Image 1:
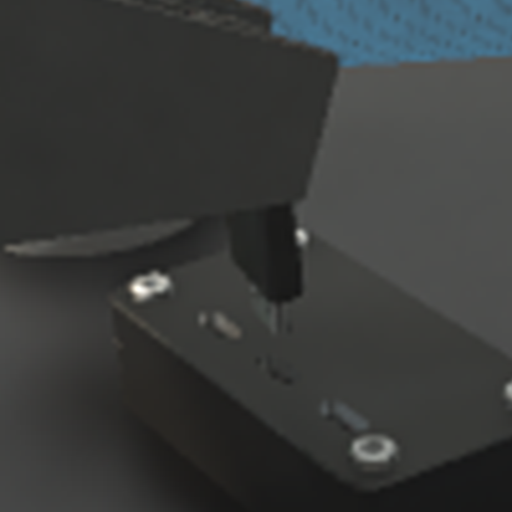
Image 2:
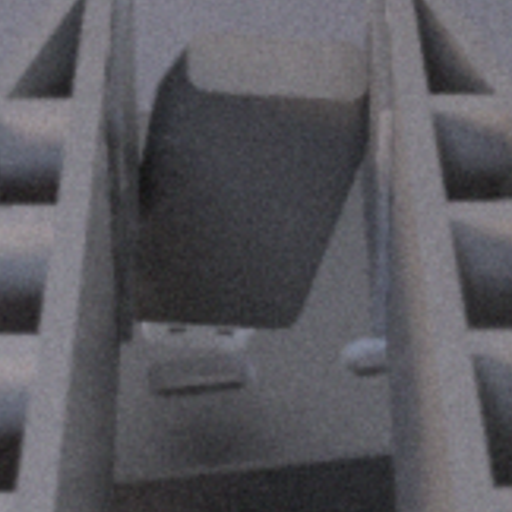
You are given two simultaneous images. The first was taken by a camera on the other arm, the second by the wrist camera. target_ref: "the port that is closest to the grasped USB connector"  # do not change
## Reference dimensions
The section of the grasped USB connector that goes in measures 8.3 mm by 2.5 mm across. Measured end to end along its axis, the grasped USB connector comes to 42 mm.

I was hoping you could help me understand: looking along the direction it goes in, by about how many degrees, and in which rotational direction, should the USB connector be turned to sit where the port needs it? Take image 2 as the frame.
6° counterclockwise
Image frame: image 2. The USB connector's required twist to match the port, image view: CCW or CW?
CCW
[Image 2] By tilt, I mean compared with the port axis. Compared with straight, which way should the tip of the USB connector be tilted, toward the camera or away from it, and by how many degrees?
Toward the camera, 6°
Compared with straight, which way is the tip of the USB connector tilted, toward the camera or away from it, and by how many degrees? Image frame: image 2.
Away from the camera, 6°
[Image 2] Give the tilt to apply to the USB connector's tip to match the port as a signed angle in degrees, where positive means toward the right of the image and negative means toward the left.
+8°
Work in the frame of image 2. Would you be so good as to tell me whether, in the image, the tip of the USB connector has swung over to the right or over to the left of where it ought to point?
It has swung 8° over to the left.
